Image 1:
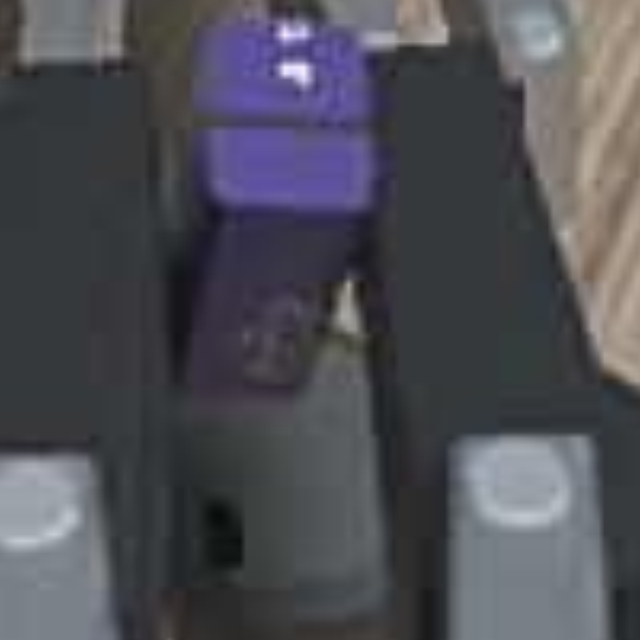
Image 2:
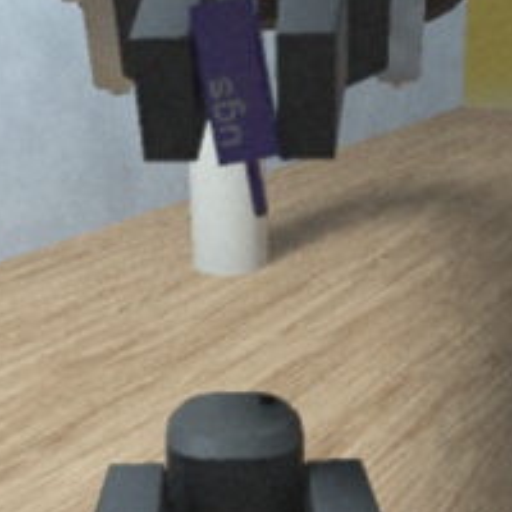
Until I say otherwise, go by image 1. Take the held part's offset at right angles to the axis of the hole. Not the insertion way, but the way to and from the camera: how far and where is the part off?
1.2 mm too close to the camera

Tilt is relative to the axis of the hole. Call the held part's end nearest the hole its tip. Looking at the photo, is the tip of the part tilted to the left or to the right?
To the left.

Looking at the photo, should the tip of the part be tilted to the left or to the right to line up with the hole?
To the right.
